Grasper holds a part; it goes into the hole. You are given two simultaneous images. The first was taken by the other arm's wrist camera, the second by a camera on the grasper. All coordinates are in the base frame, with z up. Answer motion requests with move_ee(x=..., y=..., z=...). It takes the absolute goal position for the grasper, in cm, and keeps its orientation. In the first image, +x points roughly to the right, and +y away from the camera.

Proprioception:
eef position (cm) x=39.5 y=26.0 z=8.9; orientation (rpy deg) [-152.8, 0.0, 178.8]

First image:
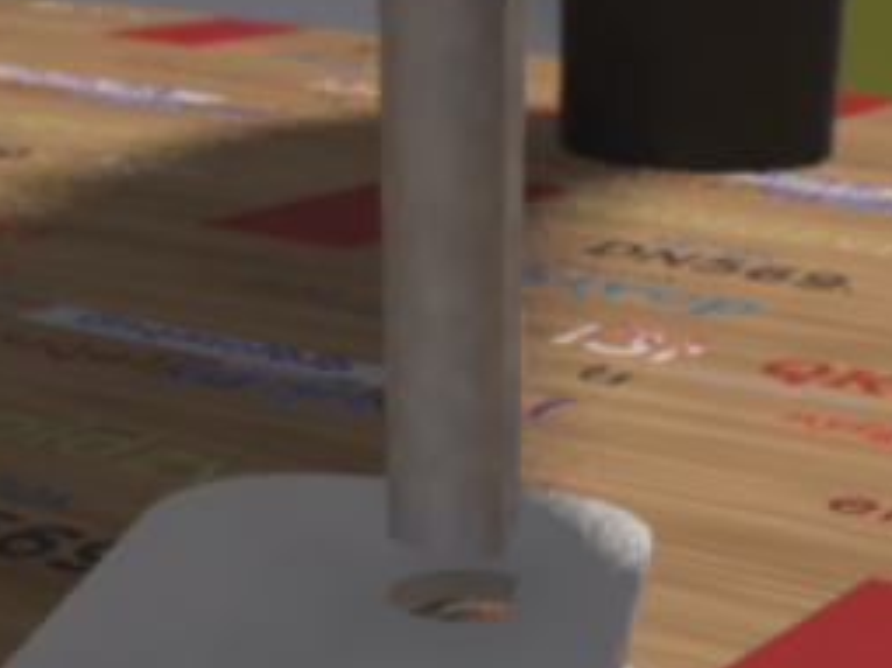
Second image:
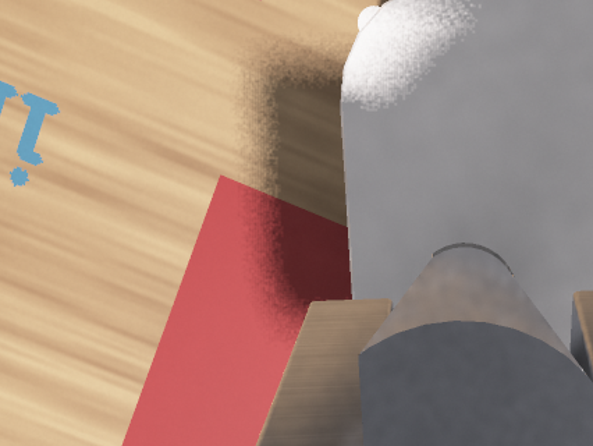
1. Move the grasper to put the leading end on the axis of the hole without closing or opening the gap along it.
move_ee(x=39.5, y=26.0, z=8.9)
